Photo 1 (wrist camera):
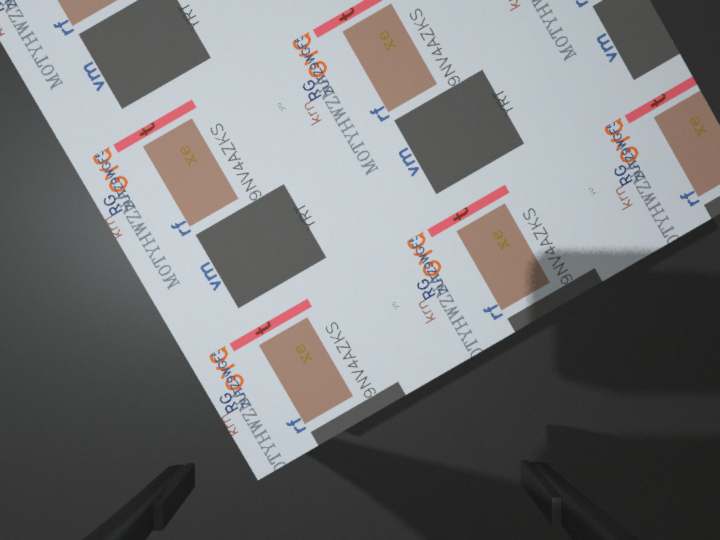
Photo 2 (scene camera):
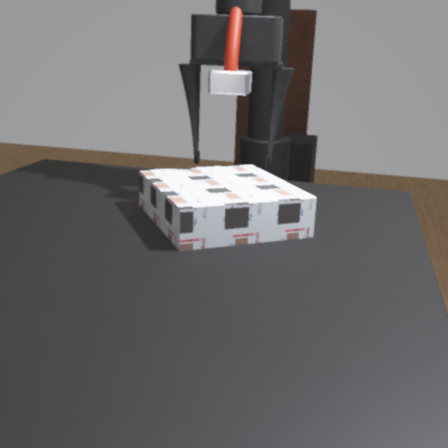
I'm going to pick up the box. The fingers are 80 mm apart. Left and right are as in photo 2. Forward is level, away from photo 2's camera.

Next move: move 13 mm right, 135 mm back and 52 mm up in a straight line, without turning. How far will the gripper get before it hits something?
All the way
